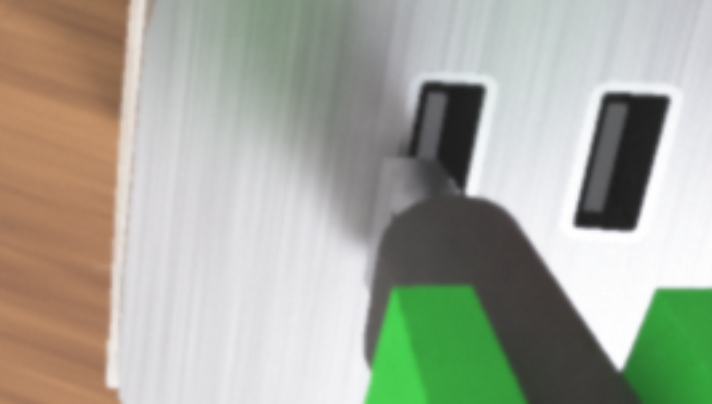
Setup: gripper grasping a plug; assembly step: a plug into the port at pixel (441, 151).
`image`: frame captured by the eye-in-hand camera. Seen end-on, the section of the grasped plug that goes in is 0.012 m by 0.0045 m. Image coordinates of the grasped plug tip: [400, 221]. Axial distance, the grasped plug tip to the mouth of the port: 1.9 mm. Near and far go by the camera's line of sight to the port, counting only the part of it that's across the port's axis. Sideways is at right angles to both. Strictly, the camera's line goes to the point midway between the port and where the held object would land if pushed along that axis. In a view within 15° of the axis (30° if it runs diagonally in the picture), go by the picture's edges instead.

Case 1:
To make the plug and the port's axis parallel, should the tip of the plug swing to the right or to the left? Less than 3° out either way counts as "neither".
right
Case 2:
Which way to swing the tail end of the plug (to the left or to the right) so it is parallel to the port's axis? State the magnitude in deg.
left, 5°
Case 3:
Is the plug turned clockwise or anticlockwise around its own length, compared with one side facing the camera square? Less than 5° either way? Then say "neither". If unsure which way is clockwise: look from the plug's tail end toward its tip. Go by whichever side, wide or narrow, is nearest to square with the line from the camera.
clockwise
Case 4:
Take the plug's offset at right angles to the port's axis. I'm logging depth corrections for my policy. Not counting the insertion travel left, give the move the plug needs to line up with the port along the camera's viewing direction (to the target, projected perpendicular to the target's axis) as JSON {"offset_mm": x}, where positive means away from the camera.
{"offset_mm": -4.2}
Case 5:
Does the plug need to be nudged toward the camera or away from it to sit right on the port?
Toward it
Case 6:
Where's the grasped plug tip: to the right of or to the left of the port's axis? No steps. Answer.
left
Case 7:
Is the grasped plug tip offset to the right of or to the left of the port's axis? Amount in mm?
left, 4.8 mm
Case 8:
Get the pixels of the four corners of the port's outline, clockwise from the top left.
[420, 79], [488, 83], [461, 221], [396, 216]
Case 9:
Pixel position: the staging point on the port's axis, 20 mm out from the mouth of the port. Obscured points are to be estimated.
[489, 268]
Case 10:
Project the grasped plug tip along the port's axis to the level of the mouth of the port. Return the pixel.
[396, 210]
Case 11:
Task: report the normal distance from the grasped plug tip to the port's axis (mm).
6.4 mm
